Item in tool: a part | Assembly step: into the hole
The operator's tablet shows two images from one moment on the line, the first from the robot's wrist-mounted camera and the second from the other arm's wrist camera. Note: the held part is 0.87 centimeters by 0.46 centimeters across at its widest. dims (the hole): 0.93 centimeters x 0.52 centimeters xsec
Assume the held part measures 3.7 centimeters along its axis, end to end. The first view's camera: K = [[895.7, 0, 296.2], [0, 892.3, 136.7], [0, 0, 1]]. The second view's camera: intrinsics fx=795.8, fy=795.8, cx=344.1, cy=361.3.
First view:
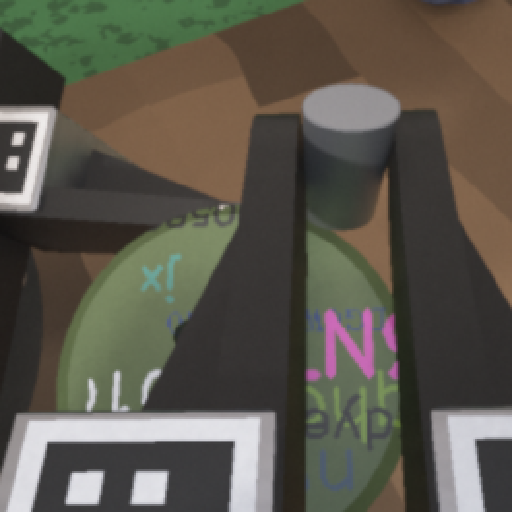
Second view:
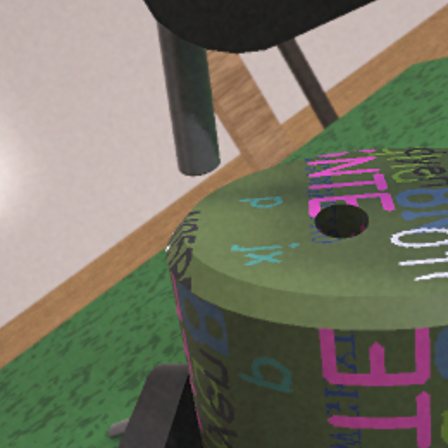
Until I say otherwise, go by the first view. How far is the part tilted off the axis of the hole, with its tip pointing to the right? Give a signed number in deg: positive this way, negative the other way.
-2
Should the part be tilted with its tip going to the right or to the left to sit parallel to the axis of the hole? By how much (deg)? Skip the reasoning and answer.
right, 2°
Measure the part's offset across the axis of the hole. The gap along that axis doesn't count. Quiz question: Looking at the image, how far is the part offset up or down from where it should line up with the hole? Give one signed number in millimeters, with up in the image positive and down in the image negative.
+14.9 mm
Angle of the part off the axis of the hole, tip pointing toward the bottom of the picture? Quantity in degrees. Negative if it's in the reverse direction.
-1
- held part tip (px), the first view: [339, 213]
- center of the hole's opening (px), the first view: [210, 335]
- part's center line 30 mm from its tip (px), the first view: [348, 133]
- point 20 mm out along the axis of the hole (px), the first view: [180, 308]
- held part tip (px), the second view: [199, 166]
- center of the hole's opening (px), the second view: [341, 220]
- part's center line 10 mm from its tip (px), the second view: [186, 72]
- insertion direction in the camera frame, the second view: [0.06, 0.86, 0.51]
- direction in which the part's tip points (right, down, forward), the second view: [0.05, 0.88, 0.47]
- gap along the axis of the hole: 1.6 mm
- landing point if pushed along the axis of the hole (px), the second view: [201, 180]
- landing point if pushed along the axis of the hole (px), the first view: [340, 216]
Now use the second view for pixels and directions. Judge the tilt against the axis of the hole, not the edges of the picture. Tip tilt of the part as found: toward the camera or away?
As found, the tip is tilted 2° toward the camera.
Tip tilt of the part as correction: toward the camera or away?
As correction, the tip should be tilted 2° away from the camera.
